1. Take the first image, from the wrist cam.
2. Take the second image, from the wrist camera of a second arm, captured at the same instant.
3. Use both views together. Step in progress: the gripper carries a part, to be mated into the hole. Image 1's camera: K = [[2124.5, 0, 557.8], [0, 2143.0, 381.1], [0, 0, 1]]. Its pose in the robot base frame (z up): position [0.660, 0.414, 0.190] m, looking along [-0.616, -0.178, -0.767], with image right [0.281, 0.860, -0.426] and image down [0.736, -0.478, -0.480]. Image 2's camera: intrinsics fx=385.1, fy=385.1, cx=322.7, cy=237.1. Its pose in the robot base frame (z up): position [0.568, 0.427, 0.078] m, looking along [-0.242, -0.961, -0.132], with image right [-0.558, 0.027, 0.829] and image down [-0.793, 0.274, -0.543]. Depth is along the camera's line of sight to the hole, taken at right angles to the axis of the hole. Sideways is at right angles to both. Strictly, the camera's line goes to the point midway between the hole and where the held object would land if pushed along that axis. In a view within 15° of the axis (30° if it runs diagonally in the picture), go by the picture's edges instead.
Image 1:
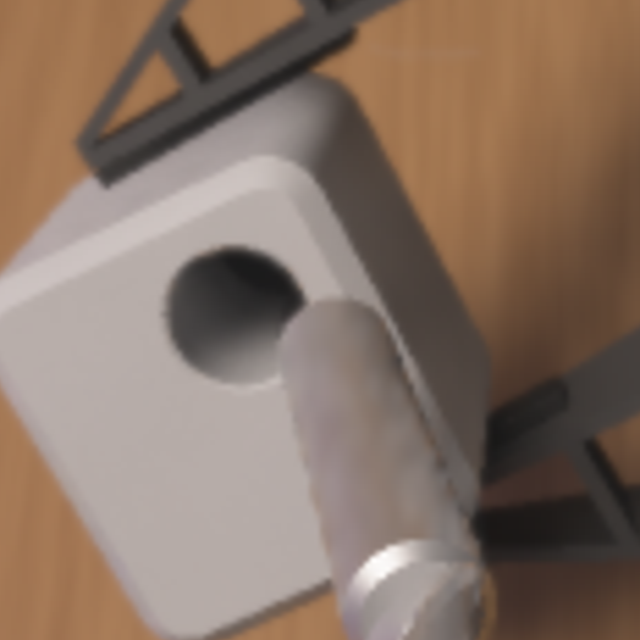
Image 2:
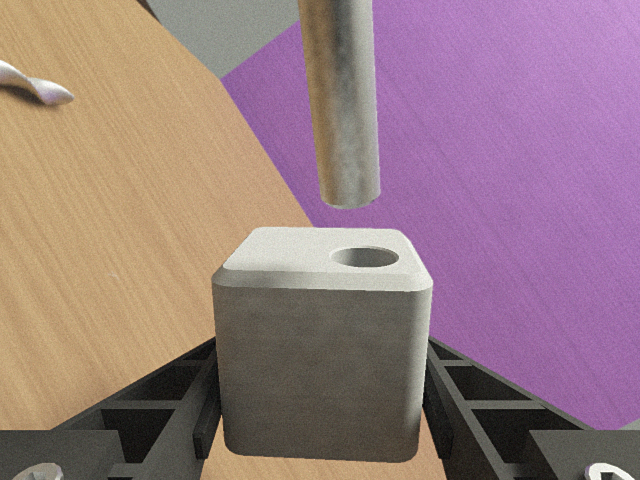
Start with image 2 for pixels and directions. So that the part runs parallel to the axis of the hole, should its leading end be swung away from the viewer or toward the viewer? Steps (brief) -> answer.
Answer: If it were straight, the part would be seen about 80° from end-on
It's seen about 69° from end-on
Its rear end leans 80 - 69 = 11° toward the viewer, so its leading end points away from the viewer
Answer: toward
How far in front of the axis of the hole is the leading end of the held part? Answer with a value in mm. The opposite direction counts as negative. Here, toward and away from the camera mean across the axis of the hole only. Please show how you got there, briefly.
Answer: Image 2: leading end at [350, 199], hole at [363, 255]
Image 1: leading end at [335, 348], hole at [237, 319]
Let g be the gap along the axis, d the offset away from image 2's camera, and s the offset to the right in image 2
s ≈ -2.3 mm
In image 2 it looks 8.0 mm out along the axis: 0.95 g + 0.32 d + 0.01 s = 8.0
In image 1 it looks 7.4 mm across the axis (right is positive): -0.64 d - 0.77 s = 7.4
Solving: g = 11.4 mm, d = -8.8 mm
Answer: 8.8
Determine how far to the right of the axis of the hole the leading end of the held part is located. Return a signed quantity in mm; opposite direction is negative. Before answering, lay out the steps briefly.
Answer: Leading end at [350, 199], hole at [363, 255]
Gap along the axis ≈ 11.4 mm
Pushed straight in, it lands at [348, 273]
Its miss has a component of 14.1 px to the left
Scale that way ≈ 6.13 px/mm
Offset = 14.1 / 6.13 = 2.3 mm
Answer: -2.3
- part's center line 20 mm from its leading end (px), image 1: [368, 449]
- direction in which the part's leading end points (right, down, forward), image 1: [-0.20, -0.34, 0.92]
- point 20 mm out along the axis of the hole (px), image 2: [367, 137]
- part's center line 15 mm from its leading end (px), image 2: [341, 90]
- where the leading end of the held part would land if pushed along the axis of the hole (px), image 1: [350, 302]
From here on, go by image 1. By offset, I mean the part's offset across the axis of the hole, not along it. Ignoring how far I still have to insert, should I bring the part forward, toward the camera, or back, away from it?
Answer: I should bring it back.
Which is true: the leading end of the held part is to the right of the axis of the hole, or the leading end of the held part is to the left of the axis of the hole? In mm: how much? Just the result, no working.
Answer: 7.7 mm right
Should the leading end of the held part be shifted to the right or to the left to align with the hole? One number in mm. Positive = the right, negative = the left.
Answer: -7.7
